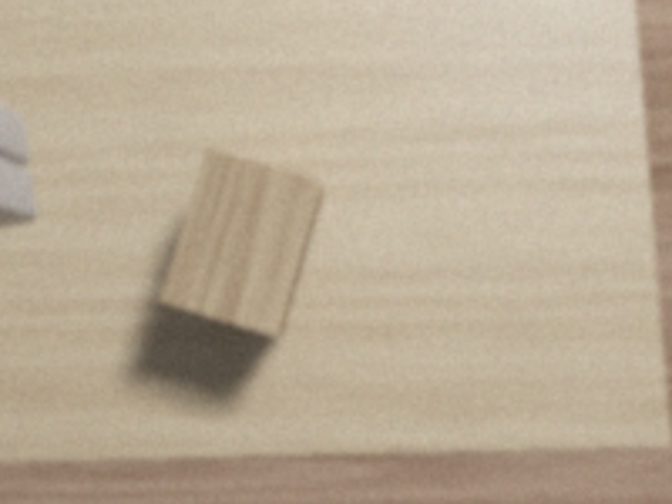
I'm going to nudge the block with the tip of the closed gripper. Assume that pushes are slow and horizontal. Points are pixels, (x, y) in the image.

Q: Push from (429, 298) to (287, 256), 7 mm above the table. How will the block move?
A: It slides along with almost no turn.
